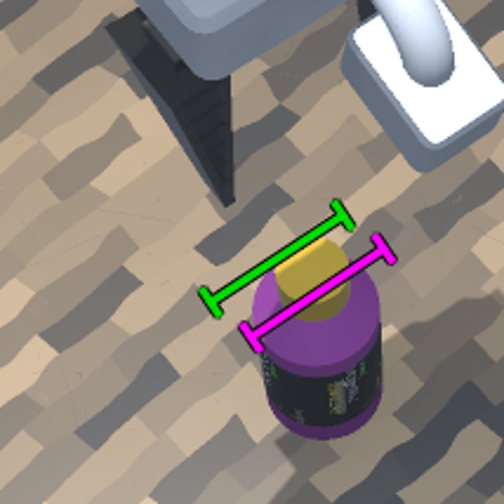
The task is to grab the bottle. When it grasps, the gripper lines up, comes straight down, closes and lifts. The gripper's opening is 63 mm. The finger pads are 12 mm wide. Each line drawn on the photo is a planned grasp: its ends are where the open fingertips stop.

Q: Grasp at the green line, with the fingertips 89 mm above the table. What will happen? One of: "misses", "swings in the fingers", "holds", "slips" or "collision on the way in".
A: slips
